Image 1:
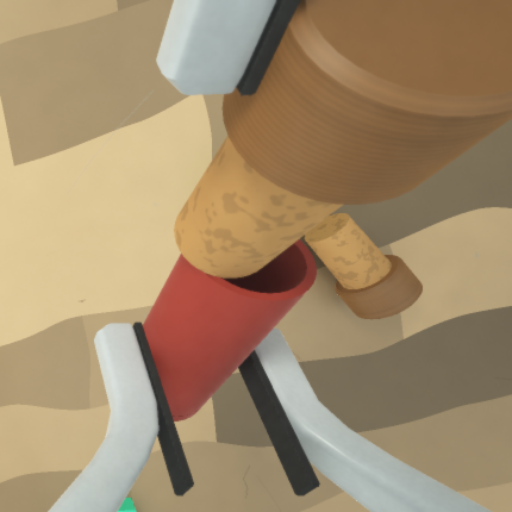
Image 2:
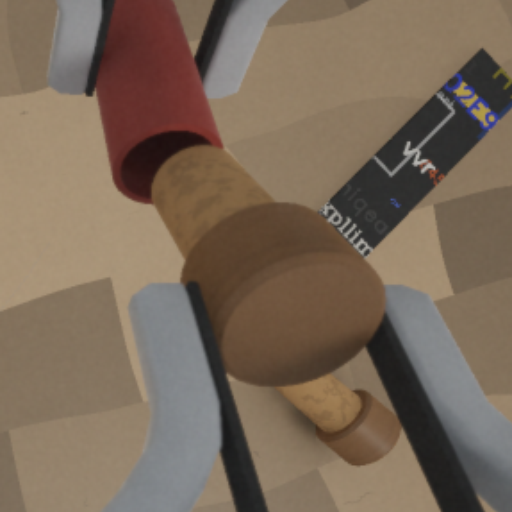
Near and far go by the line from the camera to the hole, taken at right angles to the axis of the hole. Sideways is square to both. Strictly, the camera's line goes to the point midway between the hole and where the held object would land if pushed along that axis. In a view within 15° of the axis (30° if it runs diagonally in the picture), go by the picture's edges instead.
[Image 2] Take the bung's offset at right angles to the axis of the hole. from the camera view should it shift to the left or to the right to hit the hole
to the left

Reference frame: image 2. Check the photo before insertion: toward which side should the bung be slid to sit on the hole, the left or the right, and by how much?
The left, 3.4 mm

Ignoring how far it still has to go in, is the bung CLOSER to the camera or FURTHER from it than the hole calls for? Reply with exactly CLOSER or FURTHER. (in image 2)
FURTHER

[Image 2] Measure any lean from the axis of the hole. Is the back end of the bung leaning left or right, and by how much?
Right, 11°

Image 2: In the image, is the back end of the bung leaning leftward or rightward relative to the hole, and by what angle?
Rightward, 11°

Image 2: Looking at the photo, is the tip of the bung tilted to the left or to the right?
To the left.

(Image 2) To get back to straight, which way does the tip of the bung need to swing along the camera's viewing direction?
Toward the camera

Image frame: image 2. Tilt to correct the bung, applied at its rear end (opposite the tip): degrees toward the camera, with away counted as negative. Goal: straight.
-13°

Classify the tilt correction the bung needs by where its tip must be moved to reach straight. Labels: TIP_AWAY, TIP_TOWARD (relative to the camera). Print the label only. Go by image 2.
TIP_TOWARD
